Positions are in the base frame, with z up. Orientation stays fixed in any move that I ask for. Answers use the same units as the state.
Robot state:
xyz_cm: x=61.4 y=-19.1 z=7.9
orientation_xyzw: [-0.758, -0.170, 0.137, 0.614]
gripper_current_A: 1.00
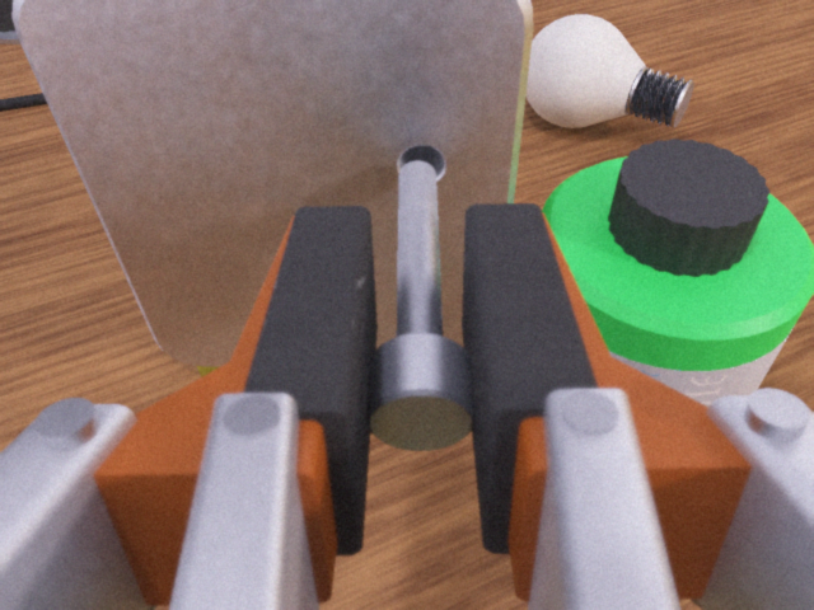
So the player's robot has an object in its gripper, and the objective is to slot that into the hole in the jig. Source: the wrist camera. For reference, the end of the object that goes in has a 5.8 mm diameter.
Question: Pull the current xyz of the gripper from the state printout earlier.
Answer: x=61.4 y=-19.1 z=7.9
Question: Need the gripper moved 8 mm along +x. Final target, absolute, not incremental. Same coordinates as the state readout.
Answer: x=62.2 y=-19.1 z=7.9
